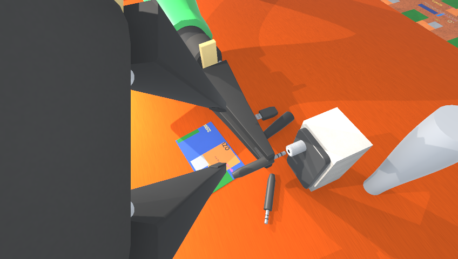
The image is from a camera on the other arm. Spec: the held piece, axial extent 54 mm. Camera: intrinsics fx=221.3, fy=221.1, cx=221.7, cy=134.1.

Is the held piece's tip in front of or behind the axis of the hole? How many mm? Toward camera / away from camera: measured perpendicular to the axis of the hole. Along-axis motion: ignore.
Hard to tell from this view: somewhere between 1.0 mm in front and 9.0 mm behind. A closer look or another angle would help.

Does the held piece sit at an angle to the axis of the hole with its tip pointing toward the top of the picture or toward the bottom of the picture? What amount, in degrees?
up, 0.8 deg
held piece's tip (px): (285, 152)
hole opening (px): (288, 151)
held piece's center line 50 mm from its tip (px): (236, 174)
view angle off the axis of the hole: 66.6 deg
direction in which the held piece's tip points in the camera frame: [0.92, -0.38, 0.13]
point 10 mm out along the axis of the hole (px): (279, 155)
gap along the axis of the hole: 2.8 mm
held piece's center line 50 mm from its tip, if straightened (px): (236, 173)
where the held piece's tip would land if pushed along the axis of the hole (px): (287, 151)
